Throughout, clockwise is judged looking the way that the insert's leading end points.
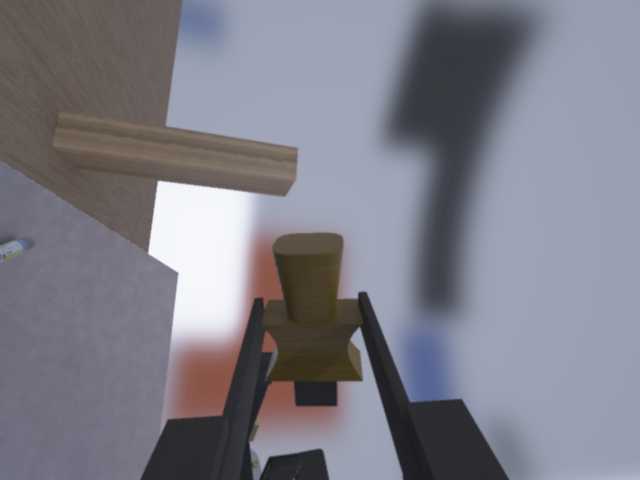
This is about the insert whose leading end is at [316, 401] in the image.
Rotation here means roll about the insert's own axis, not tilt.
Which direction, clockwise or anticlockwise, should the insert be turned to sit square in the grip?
anticlockwise

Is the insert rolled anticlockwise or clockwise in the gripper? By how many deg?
clockwise, 6 degrees
